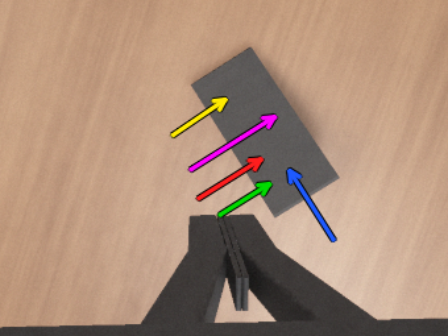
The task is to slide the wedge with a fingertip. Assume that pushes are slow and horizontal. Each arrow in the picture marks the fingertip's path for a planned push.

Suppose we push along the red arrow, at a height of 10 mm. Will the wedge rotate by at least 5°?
Yes
